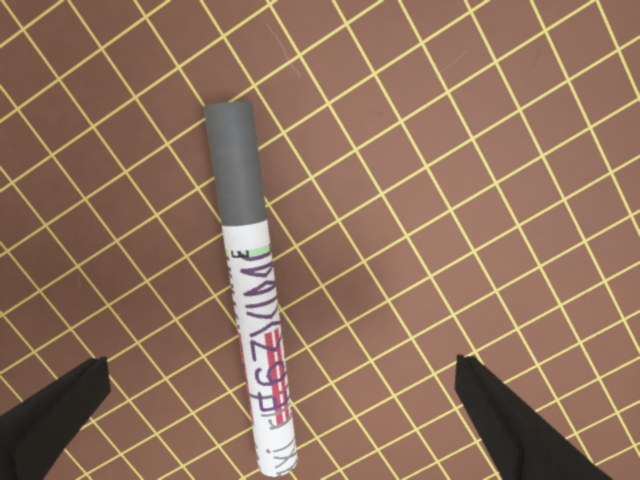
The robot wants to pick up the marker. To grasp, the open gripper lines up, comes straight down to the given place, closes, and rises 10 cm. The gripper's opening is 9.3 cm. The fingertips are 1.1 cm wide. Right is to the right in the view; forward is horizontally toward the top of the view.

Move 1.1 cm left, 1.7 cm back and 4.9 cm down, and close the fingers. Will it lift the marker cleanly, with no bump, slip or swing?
Yes
